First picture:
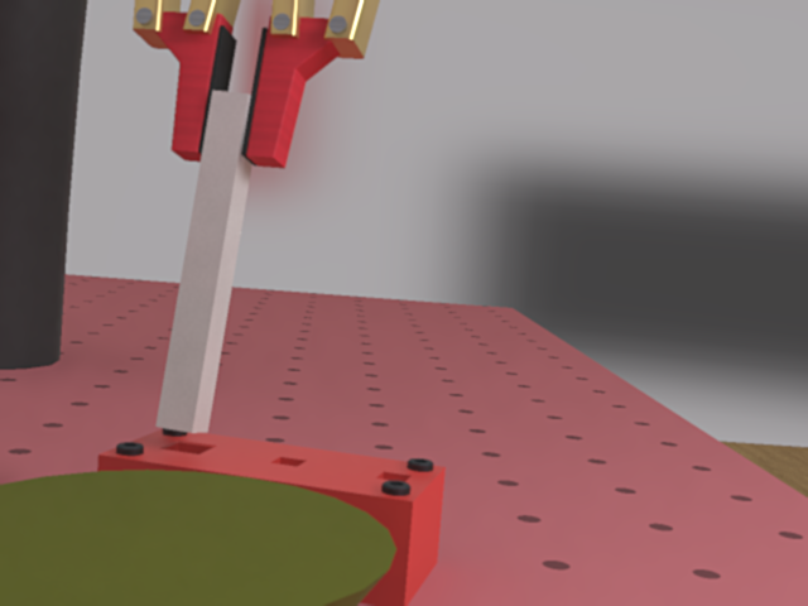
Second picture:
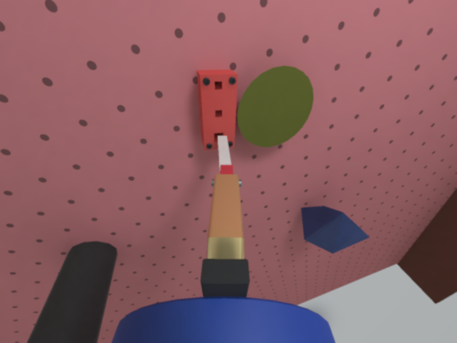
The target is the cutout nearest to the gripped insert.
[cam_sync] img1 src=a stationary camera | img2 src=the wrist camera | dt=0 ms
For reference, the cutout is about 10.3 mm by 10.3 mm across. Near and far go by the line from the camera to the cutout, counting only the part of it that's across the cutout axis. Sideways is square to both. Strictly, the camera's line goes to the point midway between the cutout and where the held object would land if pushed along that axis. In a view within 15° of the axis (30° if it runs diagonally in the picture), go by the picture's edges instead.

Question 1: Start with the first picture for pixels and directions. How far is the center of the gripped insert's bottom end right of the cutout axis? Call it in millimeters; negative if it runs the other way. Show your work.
Tip at [182, 429], cutout at [188, 447]
Gap along the axis ≈ 5.1 mm
Pushed straight in, it lands at [180, 449]
Its miss has a component of 7.5 px left
Scale that way ≈ 3.98 px/mm
Offset = 7.5 / 3.98 = 1.9 mm
Final answer: -1.9
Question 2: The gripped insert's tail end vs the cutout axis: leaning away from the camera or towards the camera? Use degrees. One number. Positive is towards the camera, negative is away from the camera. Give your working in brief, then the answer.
If it were straight, the gripped insert would be seen about 77° from end-on
It's seen about 86° from end-on
Its tail end leans 86 - 77 = 9° away from the camera, so its tip points towards the camera
Final answer: -9
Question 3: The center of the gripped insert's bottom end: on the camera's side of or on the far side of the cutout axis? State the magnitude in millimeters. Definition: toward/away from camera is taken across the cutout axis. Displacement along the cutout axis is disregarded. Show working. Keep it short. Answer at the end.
The first picture: tip at [182, 429], cutout at [188, 447]
The second picture: tip at [222, 139], cutout at [218, 137]
Let g be the gap along the axis, d the offset away from the first picture's camera, and s the offset to the right in the first picture
s ≈ -1.9 mm
In the first picture it looks 4.4 mm out along the axis: 0.97 g + 0.24 d = 4.4
In the second picture it looks 2.4 mm across the axis (right is positive): -1.0 d - 0.06 s = 2.4
Solving: g = 5.1 mm, d = -2.3 mm
Final answer: camera's side, 2.3 mm
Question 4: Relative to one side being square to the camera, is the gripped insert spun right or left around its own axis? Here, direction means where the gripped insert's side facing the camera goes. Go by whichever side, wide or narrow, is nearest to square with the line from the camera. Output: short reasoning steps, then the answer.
Across its tip, its midline runs from [164, 426] to [200, 432]
Square to the camera, that would run from [162, 426] to [201, 432]
So it's rolled about 24° left
Final answer: left
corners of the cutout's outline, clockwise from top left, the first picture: [160, 448], [179, 440], [215, 445], [198, 453]
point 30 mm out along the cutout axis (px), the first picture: [195, 331]
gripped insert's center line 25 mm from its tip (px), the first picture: [198, 332]
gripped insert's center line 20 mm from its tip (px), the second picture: [223, 148]
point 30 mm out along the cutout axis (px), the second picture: [225, 151]
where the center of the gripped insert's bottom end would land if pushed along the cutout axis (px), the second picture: [221, 137]
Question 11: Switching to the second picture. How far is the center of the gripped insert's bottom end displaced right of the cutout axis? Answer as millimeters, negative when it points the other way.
2.4
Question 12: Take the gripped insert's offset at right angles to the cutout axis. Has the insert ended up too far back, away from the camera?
Yes
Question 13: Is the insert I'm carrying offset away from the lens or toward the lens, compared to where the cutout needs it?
It's offset away from the lens.
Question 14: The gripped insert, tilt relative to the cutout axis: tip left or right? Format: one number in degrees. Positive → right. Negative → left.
9
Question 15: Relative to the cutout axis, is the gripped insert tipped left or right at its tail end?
left
